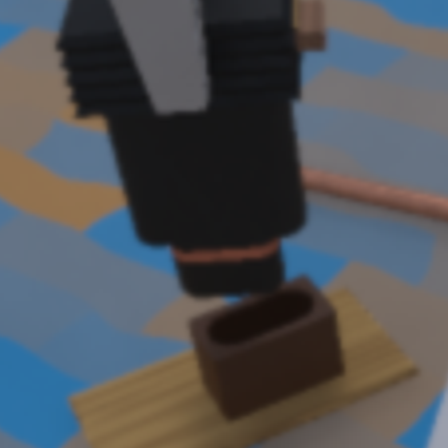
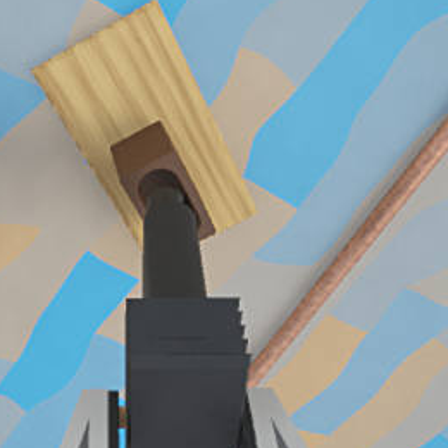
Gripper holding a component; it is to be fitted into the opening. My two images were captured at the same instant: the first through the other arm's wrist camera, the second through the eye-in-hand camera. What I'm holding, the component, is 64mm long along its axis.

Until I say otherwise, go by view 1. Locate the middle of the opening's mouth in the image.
(261, 316)

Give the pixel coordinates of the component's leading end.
(233, 281)

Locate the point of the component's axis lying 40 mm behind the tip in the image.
(198, 115)

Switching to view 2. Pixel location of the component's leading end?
(163, 224)

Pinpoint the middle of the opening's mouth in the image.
(169, 207)

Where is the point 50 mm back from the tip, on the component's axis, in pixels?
(178, 381)

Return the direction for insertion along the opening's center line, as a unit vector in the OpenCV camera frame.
[-0.13, -0.60, 0.79]

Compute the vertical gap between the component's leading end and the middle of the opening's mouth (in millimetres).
12.1 mm

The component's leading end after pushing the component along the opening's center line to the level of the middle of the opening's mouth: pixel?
(154, 196)

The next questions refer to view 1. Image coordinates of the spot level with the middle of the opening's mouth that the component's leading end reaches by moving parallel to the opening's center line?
(243, 330)

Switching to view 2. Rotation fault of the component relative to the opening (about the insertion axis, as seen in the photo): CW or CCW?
CW

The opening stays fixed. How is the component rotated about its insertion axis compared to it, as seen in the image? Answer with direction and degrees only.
clockwise 27 degrees

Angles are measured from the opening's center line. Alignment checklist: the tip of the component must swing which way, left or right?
left

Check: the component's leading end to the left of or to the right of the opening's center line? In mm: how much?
left, 2.6 mm

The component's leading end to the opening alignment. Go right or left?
right

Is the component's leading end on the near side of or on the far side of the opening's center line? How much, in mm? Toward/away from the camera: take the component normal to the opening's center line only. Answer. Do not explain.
near side, 4.4 mm

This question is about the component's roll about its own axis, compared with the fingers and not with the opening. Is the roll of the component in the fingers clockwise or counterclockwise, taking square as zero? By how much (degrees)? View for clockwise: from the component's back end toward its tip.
0°
